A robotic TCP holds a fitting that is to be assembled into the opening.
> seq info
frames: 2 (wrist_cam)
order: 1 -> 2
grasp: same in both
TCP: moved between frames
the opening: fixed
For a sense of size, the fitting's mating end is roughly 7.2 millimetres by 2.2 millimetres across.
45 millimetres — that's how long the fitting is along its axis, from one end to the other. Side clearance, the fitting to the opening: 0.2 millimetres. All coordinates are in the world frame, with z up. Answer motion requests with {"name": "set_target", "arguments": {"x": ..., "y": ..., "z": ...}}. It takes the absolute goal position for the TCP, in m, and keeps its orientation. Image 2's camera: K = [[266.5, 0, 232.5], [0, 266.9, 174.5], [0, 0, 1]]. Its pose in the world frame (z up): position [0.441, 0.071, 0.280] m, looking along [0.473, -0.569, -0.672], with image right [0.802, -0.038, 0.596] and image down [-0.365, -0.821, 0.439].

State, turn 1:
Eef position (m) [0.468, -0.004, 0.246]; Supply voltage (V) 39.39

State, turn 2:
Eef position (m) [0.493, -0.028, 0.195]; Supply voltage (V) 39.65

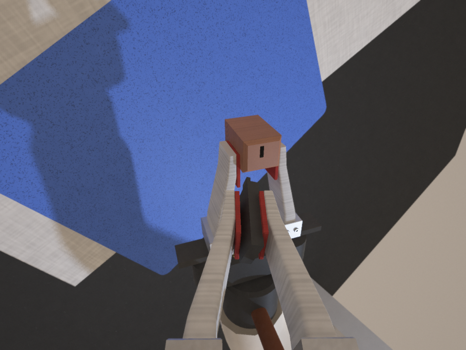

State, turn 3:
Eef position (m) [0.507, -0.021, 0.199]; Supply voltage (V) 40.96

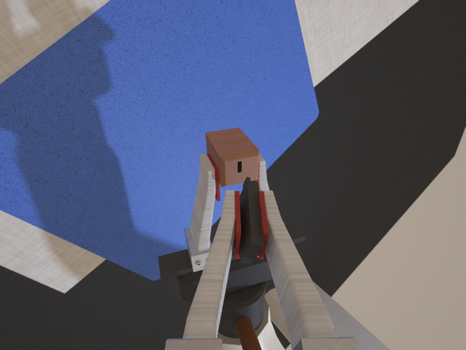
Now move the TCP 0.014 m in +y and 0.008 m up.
{"name": "set_target", "arguments": {"x": 0.507, "y": -0.007, "z": 0.207}}
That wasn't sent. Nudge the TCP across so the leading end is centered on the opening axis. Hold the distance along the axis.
{"name": "set_target", "arguments": {"x": 0.508, "y": -0.019, "z": 0.199}}
